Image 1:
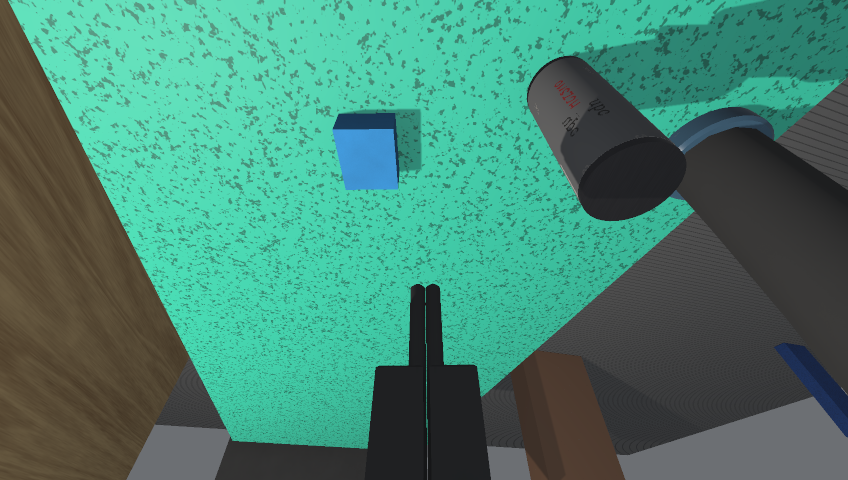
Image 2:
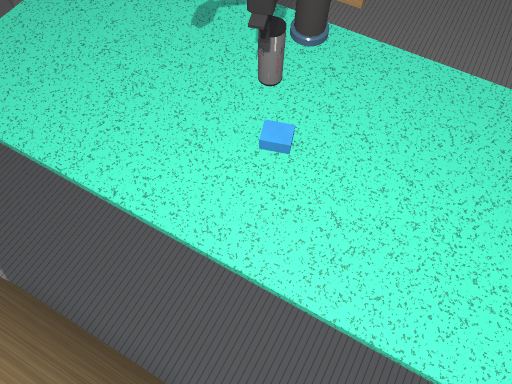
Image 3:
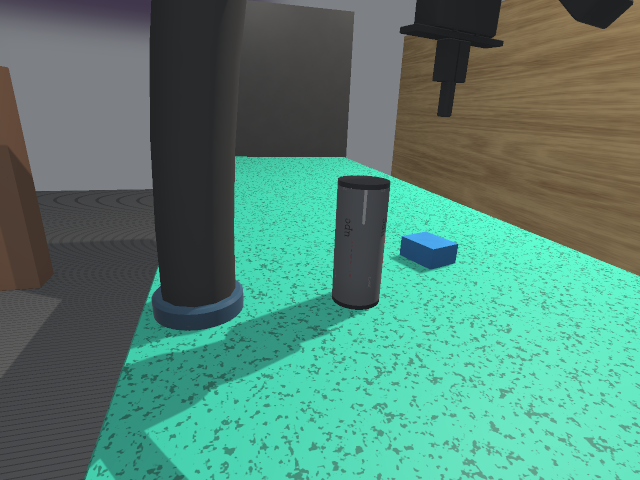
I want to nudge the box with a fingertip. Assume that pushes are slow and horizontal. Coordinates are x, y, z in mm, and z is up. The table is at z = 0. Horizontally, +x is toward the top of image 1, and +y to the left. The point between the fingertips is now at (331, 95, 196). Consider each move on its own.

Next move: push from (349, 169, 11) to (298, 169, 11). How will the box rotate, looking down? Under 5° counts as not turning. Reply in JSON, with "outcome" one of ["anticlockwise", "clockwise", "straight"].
{"outcome": "anticlockwise"}

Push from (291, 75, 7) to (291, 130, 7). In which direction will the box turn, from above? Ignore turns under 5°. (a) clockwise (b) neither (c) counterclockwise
b

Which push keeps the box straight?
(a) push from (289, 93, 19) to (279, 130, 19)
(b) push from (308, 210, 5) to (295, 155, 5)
(b)
